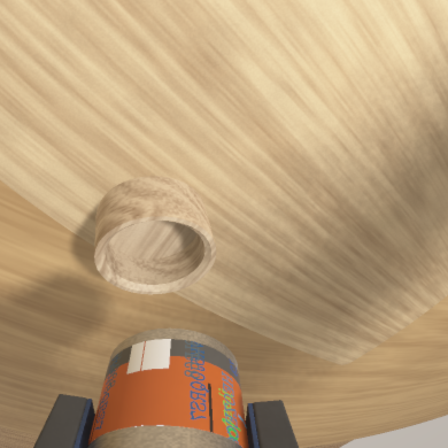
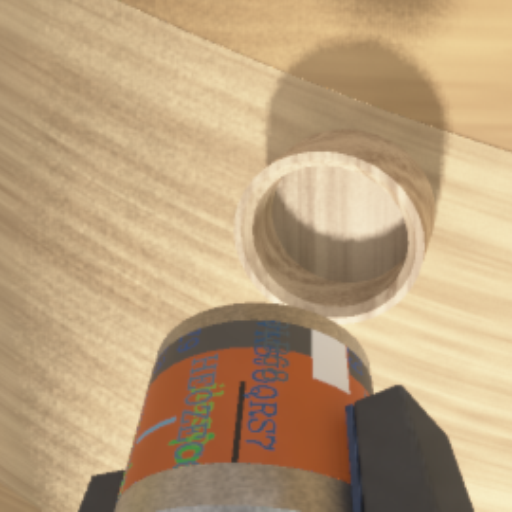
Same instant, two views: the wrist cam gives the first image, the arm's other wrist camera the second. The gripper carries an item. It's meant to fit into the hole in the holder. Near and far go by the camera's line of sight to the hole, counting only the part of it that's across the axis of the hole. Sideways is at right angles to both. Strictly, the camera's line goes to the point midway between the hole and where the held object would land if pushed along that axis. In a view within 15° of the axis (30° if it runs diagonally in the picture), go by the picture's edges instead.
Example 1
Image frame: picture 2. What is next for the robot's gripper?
Swing the item's rear end 20.0° left and 2.3° toward the camera, pivoting on its leading end. Move the item 4.4 mm left and 3.5 mm toward the camera. Then push it straight in.
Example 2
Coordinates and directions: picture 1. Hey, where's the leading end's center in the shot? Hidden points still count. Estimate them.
(173, 367)
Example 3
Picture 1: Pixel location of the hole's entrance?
(155, 259)
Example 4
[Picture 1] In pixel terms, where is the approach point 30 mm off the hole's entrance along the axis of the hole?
(164, 329)
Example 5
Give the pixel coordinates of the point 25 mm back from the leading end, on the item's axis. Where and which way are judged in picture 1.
(169, 438)
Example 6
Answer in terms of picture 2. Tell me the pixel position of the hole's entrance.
(325, 241)
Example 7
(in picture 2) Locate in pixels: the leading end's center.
(263, 369)
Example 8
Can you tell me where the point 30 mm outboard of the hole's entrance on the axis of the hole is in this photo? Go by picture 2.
(282, 300)
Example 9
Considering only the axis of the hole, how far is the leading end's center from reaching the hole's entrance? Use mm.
46.5 mm
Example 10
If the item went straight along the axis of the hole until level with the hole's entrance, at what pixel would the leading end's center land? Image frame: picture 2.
(335, 263)
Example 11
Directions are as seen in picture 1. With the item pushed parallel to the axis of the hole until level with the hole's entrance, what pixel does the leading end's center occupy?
(157, 248)
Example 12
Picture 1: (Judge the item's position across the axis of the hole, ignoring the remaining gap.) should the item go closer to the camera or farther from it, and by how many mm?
farther from the camera, 5.5 mm
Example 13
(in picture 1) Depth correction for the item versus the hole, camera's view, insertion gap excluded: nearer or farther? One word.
farther
